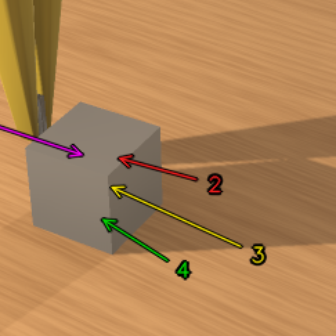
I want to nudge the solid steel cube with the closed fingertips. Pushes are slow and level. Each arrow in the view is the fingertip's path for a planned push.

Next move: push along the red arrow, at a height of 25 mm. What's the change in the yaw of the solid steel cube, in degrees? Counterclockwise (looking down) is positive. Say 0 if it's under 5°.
0
